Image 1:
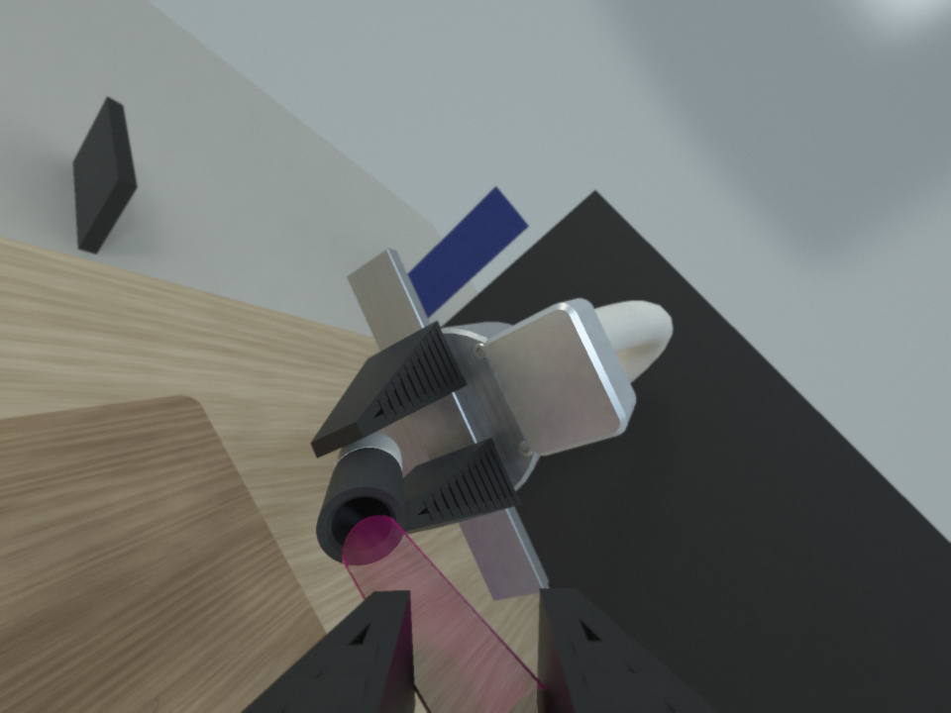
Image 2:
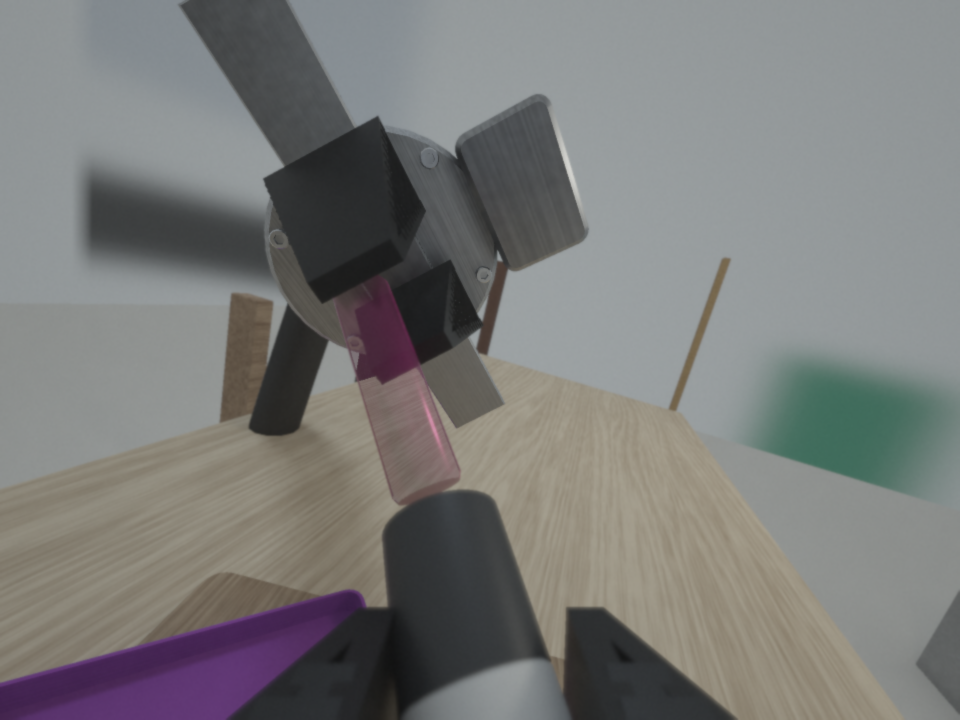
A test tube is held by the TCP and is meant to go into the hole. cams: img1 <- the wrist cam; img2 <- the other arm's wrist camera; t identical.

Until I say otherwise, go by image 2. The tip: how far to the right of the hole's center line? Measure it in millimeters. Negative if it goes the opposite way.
-0.7
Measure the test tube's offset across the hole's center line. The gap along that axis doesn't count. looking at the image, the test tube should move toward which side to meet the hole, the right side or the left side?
the right side
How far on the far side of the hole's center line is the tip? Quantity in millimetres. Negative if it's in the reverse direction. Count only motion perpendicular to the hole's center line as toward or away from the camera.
-1.5
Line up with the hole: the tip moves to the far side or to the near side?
far side
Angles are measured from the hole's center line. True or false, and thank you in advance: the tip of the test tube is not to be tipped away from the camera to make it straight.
True
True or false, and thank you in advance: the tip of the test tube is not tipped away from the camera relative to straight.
False
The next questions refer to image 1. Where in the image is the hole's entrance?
[362, 526]
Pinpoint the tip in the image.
[370, 541]
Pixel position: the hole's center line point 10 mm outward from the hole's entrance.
[357, 565]
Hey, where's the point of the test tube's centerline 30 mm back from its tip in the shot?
[472, 682]
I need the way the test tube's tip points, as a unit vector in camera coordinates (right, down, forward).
[-0.60, -0.12, 0.79]
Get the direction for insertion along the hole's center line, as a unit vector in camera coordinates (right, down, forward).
[-0.22, -0.16, 0.96]
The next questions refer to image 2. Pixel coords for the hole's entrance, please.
[441, 525]
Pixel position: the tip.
[429, 491]
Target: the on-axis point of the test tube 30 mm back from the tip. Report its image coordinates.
[372, 325]
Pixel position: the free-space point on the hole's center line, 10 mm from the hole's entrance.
[428, 465]
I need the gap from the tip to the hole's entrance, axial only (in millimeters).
4.5 mm
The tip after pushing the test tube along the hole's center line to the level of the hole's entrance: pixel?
[435, 521]
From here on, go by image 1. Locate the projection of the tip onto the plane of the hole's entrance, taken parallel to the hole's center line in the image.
[371, 526]
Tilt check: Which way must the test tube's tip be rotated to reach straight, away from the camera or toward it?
The tip must be rotated 5° toward the camera.
